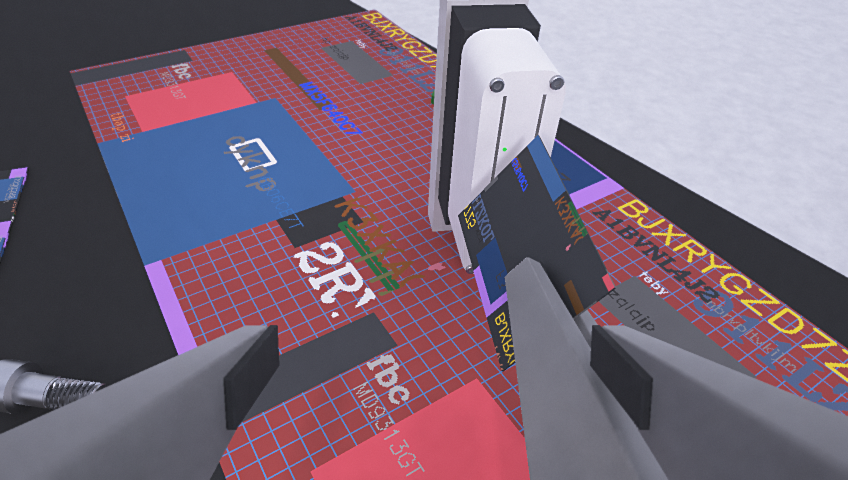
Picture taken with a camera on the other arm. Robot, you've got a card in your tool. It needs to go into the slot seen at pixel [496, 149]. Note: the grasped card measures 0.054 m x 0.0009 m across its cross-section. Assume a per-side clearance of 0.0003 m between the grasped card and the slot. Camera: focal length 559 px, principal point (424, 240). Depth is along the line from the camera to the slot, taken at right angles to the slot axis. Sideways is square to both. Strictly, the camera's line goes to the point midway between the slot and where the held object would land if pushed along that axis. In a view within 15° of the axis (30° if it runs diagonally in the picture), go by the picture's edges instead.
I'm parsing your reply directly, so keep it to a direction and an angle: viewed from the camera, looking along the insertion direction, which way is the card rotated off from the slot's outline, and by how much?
clockwise 35°
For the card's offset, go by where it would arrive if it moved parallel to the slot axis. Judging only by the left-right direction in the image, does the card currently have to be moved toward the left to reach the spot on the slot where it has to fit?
No
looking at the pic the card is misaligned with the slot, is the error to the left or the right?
to the left
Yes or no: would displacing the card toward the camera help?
Yes
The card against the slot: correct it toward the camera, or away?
toward the camera
